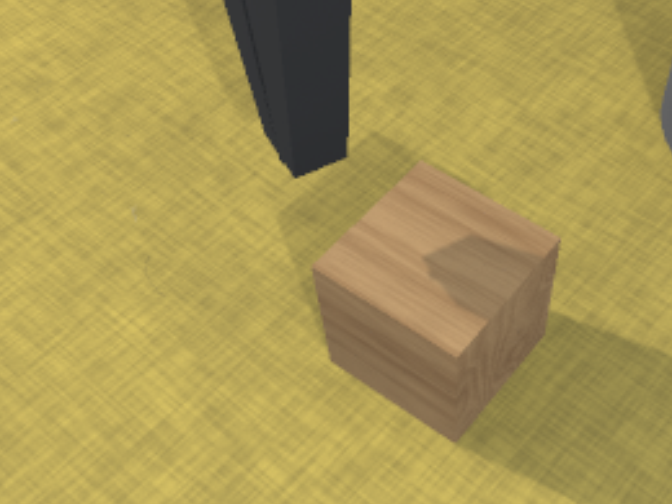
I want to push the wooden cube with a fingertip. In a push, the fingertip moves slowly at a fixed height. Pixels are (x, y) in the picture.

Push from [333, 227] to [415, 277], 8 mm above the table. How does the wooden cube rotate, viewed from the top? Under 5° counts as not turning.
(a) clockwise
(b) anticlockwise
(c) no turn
a

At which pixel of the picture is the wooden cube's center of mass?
[438, 303]

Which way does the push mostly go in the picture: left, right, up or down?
right
